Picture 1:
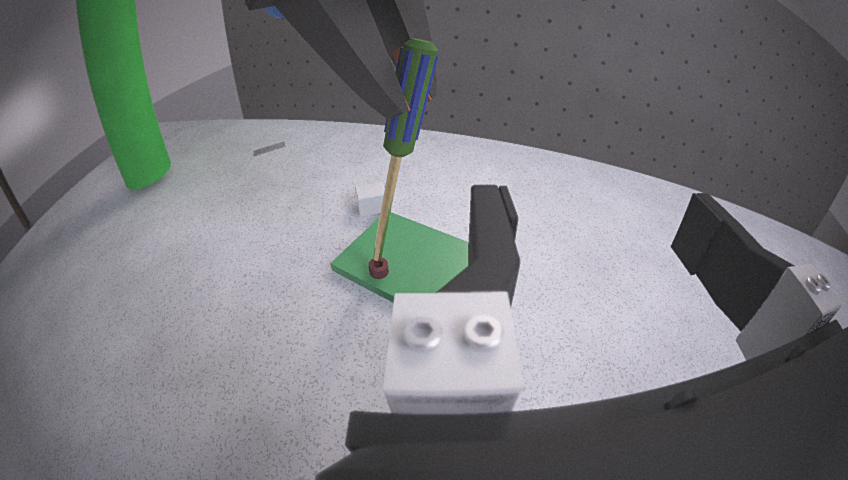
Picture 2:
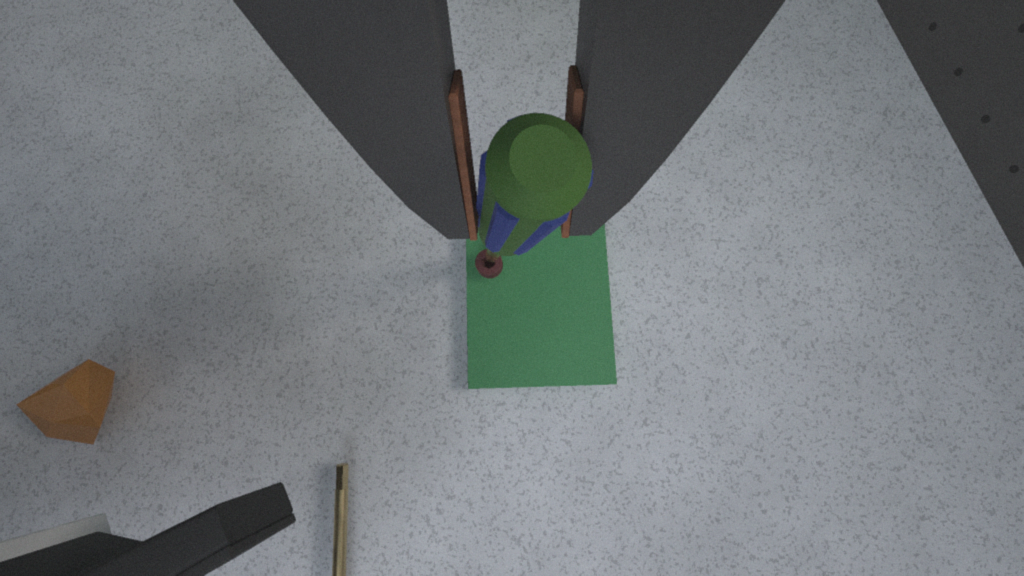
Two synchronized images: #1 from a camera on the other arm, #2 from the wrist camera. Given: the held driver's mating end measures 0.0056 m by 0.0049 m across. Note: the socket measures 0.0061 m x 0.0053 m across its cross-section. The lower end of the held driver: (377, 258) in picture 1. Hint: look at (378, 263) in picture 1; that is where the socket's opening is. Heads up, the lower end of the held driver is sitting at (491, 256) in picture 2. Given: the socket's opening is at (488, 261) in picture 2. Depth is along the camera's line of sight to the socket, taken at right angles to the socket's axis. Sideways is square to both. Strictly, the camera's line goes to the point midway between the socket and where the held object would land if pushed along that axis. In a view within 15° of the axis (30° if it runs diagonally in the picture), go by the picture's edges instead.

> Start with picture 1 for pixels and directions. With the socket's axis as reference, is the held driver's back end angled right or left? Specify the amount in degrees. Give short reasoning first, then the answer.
Tip at (377, 258)
50 mm back along its center line: (389, 192)
If it were straight, that would be at (369, 192)
The difference has a component of 20.1 px right
At about 1.88 px/mm, that's 20.1 / 1.88 = 10.7 mm
Its back end leans asin(10.7 / 50) = 12° that way, so its tip points left
=> right, 12°
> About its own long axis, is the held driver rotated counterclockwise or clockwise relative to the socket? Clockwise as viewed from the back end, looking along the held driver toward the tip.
counterclockwise
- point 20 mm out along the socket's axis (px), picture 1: (375, 240)
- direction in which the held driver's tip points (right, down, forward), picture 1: [-0.22, 0.74, 0.63]
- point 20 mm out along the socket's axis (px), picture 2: (483, 250)
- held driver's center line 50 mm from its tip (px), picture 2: (499, 241)
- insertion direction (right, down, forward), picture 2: [0.05, 0.18, 0.98]
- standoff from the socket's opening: 2.4 mm
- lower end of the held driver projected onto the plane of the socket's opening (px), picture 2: (491, 257)
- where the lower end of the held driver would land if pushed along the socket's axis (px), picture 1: (377, 261)
